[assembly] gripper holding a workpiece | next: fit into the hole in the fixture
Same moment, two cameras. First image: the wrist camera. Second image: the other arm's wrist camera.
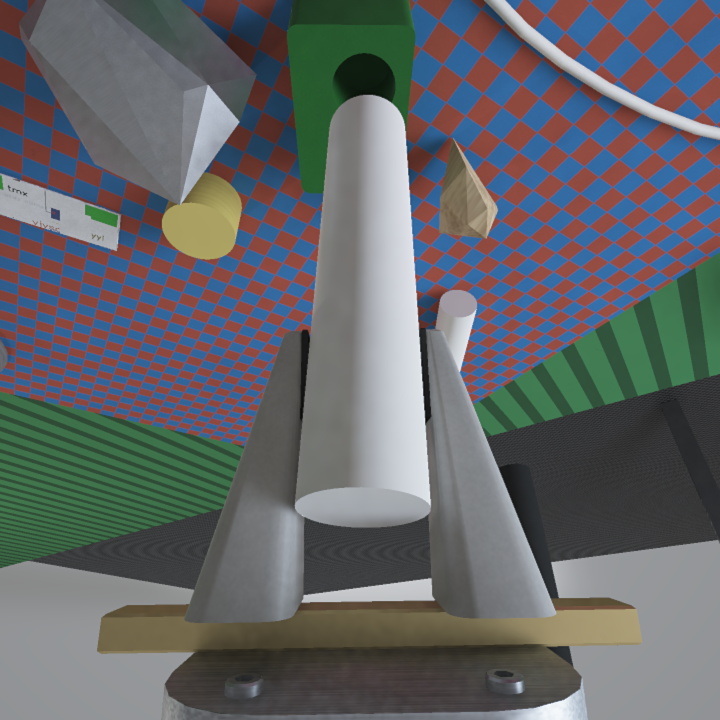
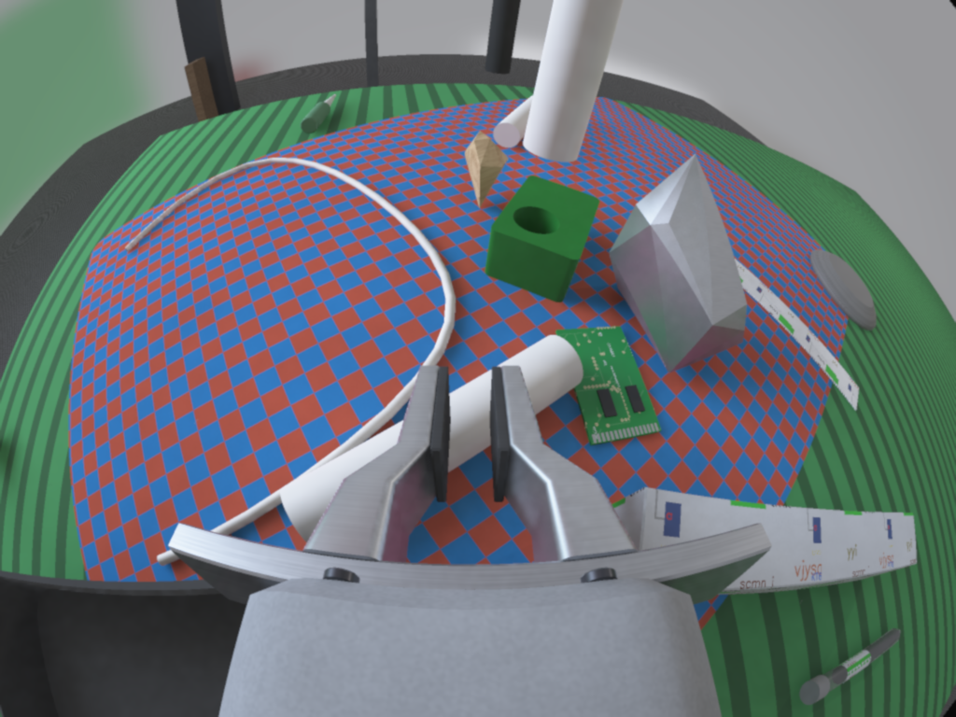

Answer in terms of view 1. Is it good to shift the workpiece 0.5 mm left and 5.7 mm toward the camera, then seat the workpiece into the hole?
No. That move goes the wrong way. Shift the workpiece 0.5 mm left and 5.7 mm away from the camera. Then guide it straight in.
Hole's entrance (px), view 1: [363, 88]
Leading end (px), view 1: [367, 133]
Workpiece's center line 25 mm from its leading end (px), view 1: [366, 186]
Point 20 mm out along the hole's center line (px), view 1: [364, 117]
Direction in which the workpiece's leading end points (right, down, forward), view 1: [0.02, -0.83, 0.56]
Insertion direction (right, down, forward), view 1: [-0.01, -0.82, 0.57]
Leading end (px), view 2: [550, 149]
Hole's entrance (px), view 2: [536, 219]
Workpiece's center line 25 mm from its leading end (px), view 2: [565, 93]
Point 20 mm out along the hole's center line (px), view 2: [545, 184]
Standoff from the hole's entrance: 39.9 mm
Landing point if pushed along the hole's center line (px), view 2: [532, 225]
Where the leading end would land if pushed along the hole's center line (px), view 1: [364, 70]
